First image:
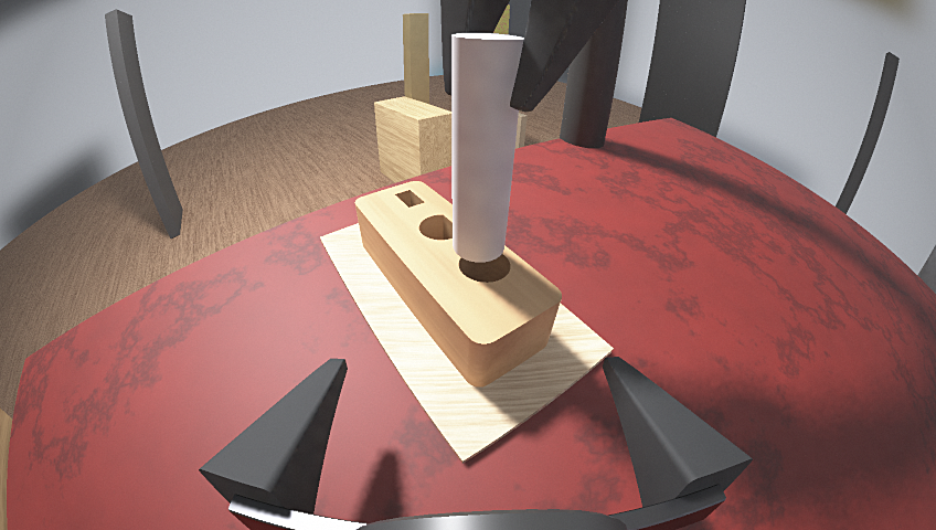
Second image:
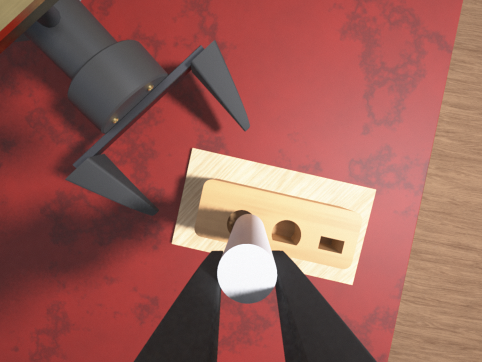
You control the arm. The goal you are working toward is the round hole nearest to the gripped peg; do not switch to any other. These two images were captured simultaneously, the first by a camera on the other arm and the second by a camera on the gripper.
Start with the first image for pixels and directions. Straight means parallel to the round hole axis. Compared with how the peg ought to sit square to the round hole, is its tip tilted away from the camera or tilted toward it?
Away from the camera
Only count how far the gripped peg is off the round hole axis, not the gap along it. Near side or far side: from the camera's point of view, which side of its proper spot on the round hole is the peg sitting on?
Far side
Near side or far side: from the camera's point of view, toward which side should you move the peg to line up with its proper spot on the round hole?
Near side
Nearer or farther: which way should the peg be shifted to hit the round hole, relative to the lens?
Nearer
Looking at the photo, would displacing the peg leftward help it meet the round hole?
No
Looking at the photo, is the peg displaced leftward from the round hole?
Yes
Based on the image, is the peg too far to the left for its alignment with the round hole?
Yes
